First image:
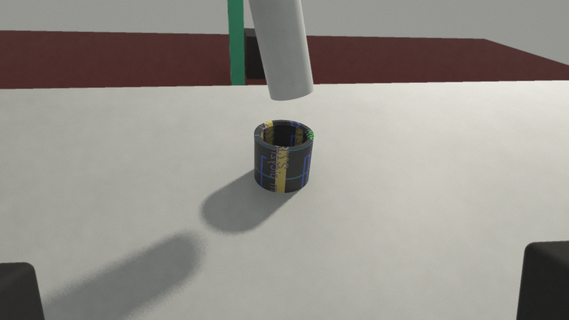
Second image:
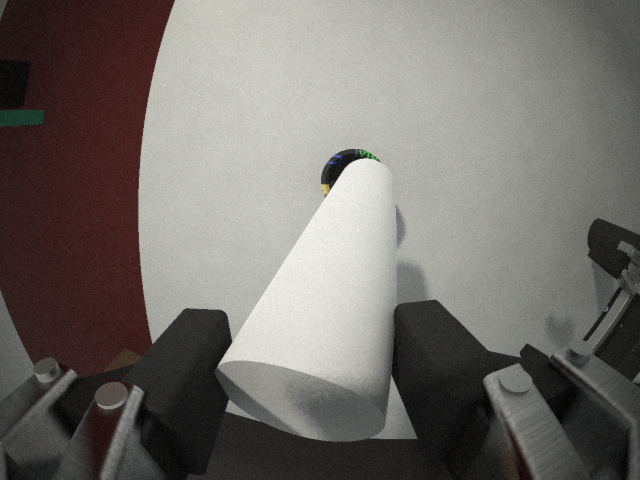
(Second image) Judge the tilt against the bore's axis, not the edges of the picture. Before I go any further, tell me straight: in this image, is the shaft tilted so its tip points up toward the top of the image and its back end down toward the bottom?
Yes
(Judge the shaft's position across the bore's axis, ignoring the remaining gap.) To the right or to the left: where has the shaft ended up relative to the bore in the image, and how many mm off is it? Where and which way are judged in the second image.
To the right, 4.5 mm
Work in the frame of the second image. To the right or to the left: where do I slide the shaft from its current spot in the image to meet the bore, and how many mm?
To the left, 4.5 mm
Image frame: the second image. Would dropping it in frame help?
Yes
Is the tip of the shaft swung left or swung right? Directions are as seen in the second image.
It's swung right.
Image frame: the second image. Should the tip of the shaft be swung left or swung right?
It should be swung left.
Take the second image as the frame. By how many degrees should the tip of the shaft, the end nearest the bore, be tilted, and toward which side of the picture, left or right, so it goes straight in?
10.6° to the left
